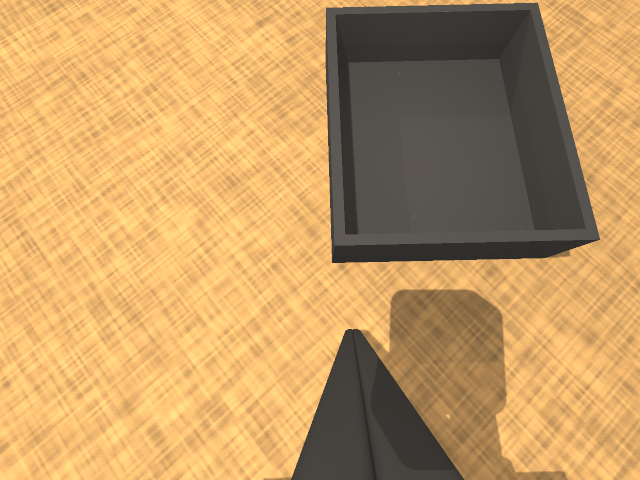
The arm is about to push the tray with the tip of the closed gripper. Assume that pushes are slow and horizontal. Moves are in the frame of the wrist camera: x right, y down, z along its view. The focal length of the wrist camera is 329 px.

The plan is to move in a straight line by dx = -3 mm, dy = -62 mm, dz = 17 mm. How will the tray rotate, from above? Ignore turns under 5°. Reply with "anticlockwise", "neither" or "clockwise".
clockwise

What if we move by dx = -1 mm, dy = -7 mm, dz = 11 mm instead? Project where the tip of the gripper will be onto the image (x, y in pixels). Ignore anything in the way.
[347, 307]

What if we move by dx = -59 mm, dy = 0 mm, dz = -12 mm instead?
[173, 342]

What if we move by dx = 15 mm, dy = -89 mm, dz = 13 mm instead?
[386, 101]
